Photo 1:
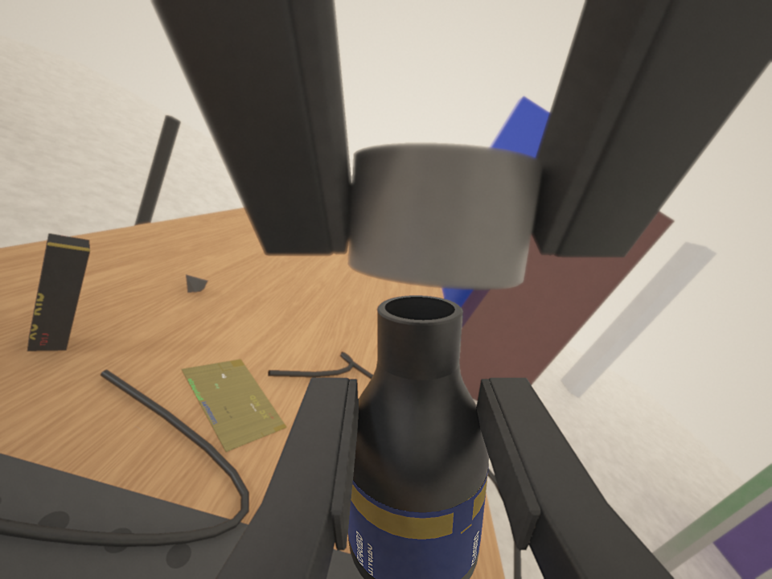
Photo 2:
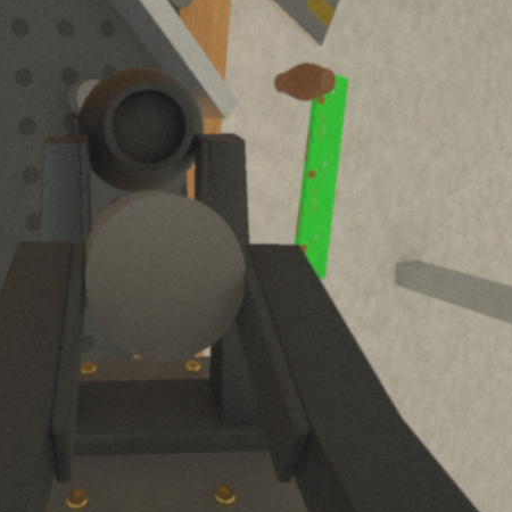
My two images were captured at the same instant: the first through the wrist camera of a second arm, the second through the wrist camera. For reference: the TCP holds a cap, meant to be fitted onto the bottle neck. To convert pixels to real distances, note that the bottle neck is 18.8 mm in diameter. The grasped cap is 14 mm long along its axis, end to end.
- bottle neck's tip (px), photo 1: (419, 307)
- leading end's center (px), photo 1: (432, 270)
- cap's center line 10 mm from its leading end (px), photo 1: (440, 197)
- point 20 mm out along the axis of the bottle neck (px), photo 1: (422, 214)
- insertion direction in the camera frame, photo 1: [0.00, 0.96, 0.28]
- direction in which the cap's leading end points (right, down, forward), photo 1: [-0.07, 0.97, 0.21]
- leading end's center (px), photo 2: (152, 258)
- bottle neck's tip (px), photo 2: (149, 126)
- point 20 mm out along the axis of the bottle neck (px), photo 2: (157, 123)
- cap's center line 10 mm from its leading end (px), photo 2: (161, 270)
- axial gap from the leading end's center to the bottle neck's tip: 13.8 mm
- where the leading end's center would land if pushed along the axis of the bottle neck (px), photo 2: (146, 241)
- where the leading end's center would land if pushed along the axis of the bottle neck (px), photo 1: (429, 359)

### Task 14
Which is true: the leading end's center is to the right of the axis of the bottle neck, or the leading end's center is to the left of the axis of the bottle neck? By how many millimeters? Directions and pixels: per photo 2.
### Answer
0.5 mm left

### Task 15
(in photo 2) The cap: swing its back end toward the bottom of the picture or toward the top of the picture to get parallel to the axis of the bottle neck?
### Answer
down

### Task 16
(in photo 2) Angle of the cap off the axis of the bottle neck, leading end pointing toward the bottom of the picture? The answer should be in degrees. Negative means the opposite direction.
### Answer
4.0

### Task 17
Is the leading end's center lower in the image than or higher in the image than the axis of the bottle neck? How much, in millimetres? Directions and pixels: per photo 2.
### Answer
23.7 mm lower

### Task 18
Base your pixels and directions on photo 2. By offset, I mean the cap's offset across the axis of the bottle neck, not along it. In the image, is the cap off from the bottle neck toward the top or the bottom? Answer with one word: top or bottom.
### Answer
bottom
